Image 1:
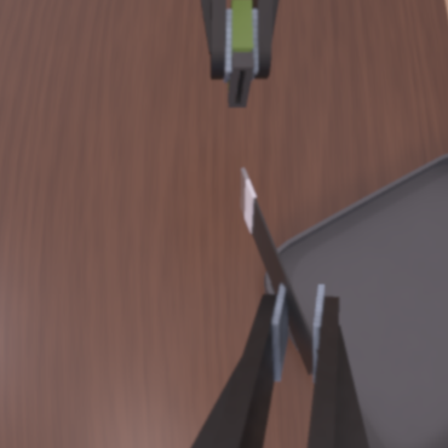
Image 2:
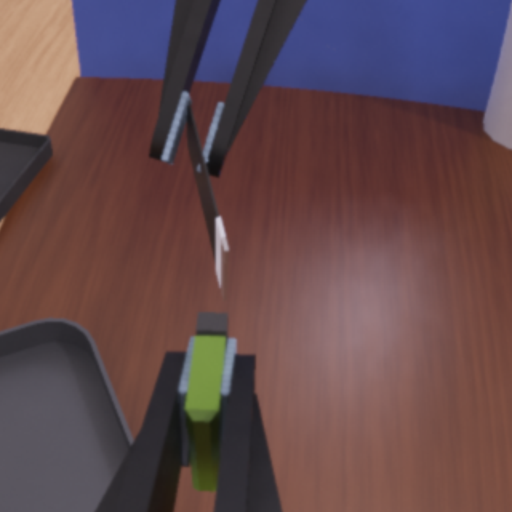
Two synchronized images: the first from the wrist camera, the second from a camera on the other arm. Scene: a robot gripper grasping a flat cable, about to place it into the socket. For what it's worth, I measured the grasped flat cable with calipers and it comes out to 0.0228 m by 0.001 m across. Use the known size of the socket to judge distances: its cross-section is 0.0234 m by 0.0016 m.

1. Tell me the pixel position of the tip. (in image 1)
(242, 188)
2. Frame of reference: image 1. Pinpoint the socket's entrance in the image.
(240, 88)
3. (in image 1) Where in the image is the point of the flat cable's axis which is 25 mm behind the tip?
(271, 262)
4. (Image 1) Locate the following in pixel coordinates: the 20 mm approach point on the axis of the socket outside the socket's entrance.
(242, 149)
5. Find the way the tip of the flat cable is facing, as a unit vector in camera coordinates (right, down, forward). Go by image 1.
[-0.38, -0.89, 0.26]
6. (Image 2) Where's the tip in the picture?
(226, 277)
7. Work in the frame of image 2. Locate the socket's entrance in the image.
(214, 357)
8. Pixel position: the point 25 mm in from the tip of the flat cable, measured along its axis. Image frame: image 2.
(207, 199)
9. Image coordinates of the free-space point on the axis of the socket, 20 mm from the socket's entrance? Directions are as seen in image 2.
(221, 292)
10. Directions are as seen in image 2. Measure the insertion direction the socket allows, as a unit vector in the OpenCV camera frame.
[-0.07, 0.76, -0.65]
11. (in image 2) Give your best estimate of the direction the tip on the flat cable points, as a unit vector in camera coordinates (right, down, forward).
[0.20, 0.88, -0.43]
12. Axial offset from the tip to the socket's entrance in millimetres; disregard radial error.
30.5 mm
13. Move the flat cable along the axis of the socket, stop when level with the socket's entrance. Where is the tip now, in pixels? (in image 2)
(215, 372)
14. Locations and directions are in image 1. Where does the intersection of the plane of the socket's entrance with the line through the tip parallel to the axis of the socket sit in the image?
(238, 95)
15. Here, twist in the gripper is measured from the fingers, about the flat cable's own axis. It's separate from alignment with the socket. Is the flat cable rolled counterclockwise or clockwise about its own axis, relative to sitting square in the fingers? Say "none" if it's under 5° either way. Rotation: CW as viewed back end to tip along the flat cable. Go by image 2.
Clockwise
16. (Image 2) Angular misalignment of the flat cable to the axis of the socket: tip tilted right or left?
Right
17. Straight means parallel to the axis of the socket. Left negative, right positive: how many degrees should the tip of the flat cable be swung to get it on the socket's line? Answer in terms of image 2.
-17°
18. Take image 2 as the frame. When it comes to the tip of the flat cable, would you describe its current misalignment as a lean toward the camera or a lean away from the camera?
Away
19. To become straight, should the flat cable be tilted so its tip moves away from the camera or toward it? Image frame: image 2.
It should be tilted so its tip moves toward the camera.
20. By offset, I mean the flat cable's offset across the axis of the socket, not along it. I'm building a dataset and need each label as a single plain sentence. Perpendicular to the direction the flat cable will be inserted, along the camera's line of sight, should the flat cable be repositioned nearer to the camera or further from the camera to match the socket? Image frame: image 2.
It should be repositioned nearer to the camera.
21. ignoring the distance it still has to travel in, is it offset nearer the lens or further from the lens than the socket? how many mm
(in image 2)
further from the lens, 4.8 mm
